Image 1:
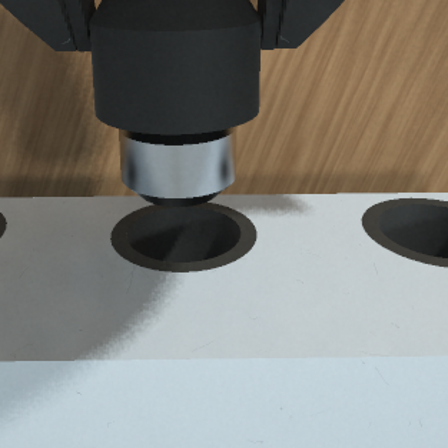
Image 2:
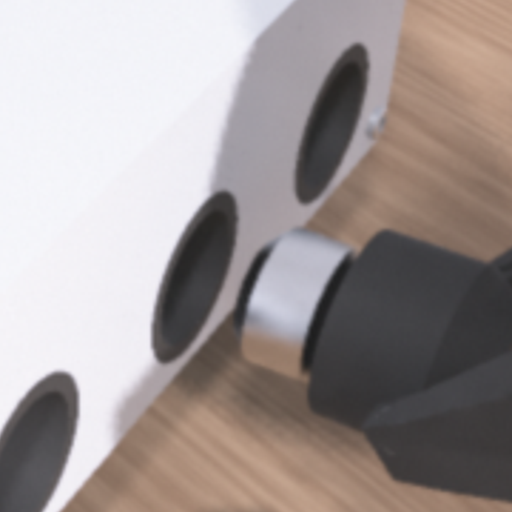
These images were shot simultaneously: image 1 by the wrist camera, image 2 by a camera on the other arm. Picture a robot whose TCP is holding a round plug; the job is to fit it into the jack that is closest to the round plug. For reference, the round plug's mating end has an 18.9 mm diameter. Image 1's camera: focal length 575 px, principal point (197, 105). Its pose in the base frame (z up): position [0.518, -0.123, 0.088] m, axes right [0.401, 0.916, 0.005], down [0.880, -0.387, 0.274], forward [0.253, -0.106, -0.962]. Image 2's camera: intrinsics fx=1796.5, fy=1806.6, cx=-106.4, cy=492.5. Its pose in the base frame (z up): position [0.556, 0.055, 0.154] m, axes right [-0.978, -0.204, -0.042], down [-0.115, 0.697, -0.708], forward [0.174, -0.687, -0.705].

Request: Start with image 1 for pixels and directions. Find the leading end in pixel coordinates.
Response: (179, 189)

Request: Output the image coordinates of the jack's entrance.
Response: (183, 232)

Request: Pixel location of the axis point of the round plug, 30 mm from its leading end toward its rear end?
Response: (175, 6)

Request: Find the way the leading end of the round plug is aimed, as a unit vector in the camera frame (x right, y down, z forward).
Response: [0.01, 0.96, 0.27]

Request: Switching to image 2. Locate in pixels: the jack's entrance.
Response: (195, 278)

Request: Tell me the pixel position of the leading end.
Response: (256, 287)

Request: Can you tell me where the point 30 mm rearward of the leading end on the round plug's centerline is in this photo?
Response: (468, 365)

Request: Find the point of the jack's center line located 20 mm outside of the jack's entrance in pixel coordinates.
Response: (329, 327)

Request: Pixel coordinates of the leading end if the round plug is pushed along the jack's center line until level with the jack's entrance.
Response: (198, 266)

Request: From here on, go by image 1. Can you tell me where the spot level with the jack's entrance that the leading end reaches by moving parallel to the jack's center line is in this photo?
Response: (180, 237)

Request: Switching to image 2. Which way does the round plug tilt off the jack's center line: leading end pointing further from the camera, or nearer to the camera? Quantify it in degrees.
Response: 0°

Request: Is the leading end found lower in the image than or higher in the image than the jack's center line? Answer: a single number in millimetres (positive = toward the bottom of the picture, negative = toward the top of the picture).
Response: -2

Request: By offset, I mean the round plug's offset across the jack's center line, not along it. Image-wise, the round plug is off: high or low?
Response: High

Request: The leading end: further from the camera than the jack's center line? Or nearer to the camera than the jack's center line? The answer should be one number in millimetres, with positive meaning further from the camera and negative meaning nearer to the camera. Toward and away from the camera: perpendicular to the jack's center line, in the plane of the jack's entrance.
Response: -1
